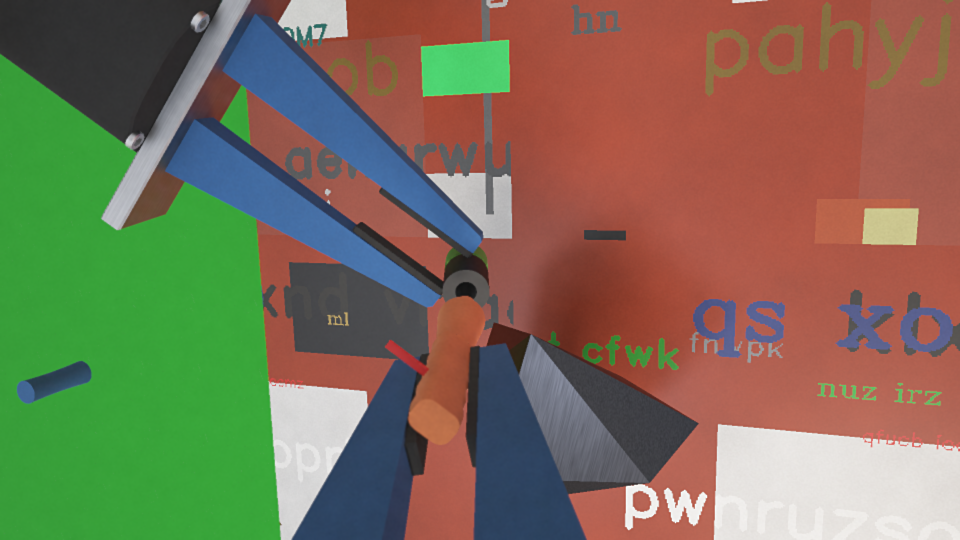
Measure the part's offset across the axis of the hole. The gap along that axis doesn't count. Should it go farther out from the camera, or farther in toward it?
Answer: Farther out from the camera, 1.4 mm.
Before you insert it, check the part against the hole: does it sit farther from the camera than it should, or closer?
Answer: Closer
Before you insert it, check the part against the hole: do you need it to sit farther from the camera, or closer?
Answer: Farther
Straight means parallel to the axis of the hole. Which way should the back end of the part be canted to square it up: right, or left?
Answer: It should be canted right.
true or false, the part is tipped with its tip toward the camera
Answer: false
